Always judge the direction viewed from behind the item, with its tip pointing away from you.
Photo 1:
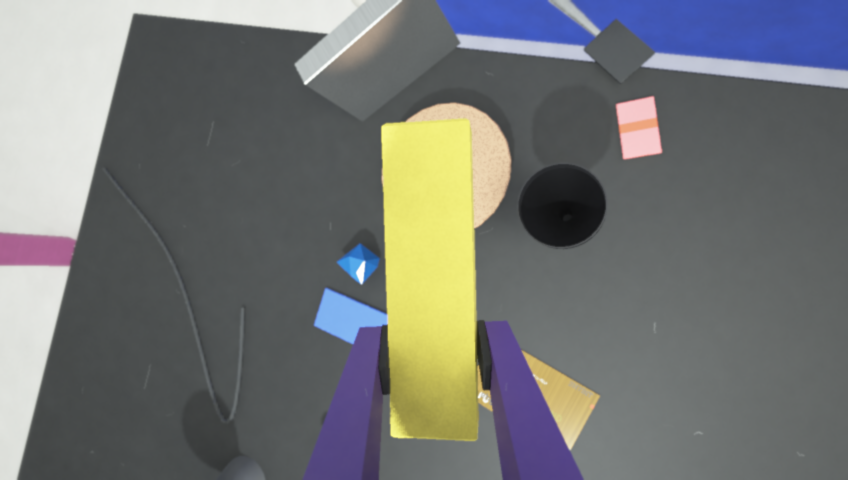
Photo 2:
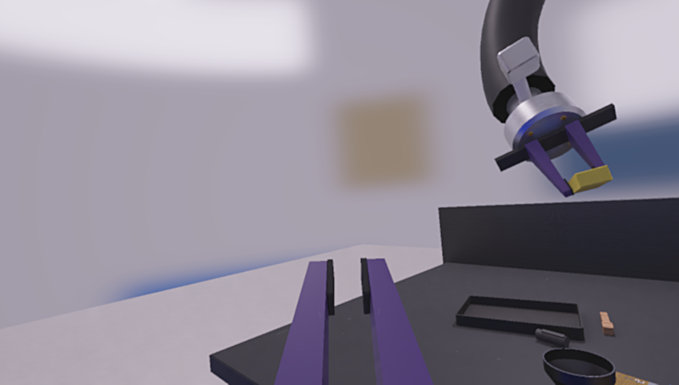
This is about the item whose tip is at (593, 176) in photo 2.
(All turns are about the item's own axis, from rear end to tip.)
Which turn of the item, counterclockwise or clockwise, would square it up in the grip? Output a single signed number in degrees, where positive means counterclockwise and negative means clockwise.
-9
